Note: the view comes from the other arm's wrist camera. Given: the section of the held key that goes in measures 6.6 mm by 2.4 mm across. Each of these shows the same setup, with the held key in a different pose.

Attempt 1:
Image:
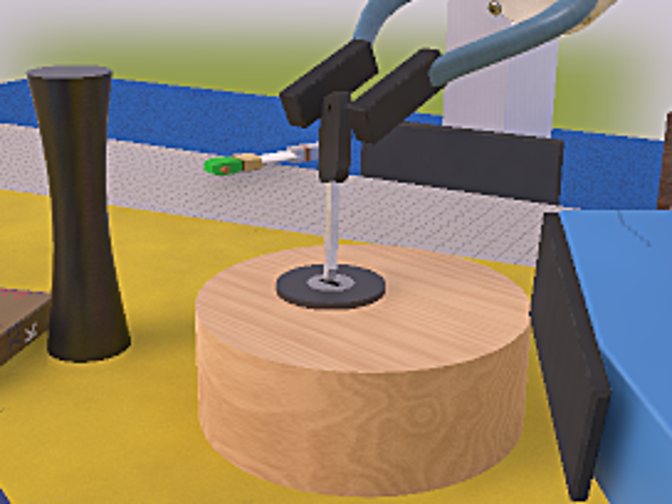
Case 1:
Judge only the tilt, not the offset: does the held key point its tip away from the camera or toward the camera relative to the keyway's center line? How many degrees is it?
Toward, 18°
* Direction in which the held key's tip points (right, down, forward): [-0.03, 1.00, 0.00]

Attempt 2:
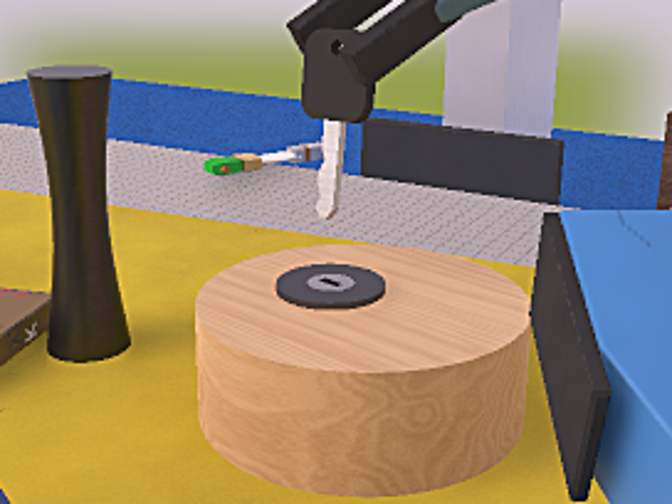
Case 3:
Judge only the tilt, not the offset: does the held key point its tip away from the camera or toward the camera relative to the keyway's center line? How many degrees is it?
Toward, 10°
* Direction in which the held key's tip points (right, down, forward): [-0.09, 0.99, 0.13]

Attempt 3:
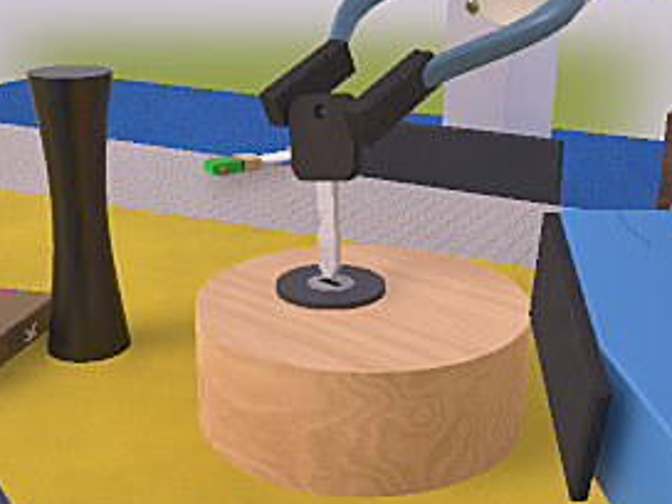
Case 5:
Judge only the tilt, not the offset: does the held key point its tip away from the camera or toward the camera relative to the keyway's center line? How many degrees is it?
Toward, 14°
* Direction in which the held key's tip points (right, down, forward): [0.04, 1.00, 0.07]

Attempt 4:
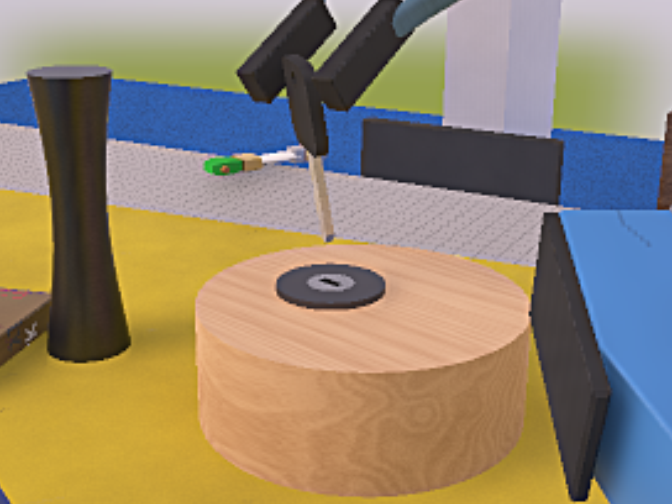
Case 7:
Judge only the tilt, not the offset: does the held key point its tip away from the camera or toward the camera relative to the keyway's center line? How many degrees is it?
Away, 5°
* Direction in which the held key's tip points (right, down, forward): [0.15, 0.91, 0.38]

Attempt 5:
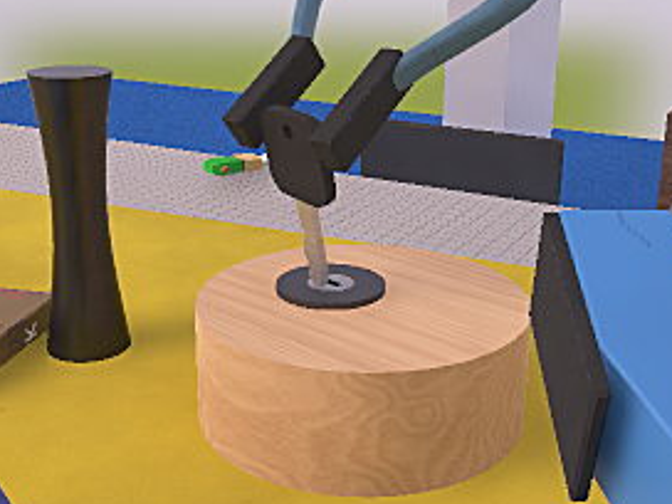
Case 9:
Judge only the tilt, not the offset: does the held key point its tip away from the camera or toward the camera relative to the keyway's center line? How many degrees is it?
Away, 10°
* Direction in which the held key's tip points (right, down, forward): [0.13, 0.88, 0.46]

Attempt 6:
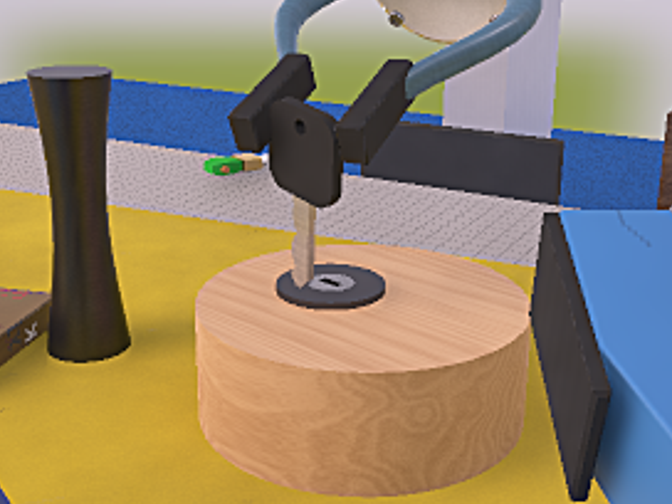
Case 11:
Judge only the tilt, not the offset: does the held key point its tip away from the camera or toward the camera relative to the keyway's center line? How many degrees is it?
Away, 11°
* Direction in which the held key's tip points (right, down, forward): [-0.04, 0.88, 0.47]

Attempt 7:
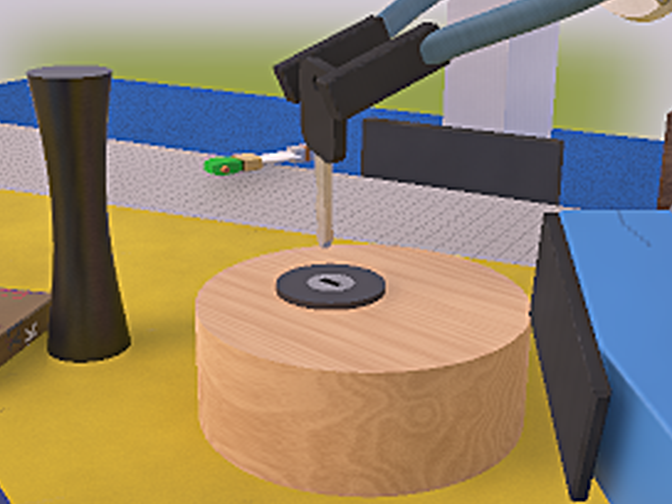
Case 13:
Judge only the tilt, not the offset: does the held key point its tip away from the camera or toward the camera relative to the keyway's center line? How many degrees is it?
Away, 6°
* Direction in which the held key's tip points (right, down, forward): [0.00, 0.92, 0.39]

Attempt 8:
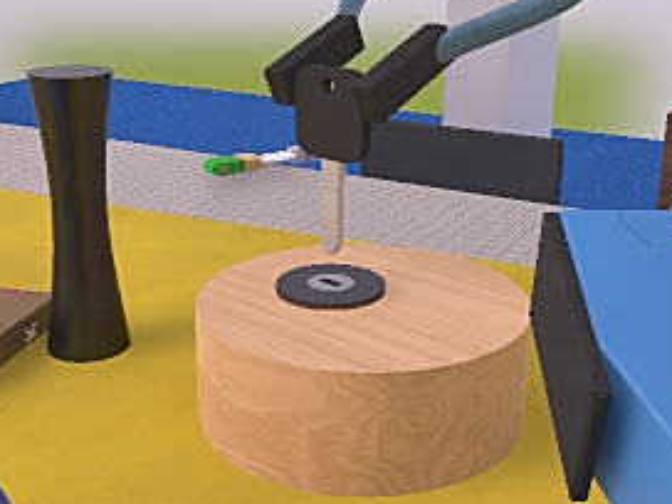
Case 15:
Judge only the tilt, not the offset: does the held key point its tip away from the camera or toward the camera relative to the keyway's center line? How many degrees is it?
0°
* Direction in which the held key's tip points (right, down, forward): [-0.01, 0.95, 0.30]
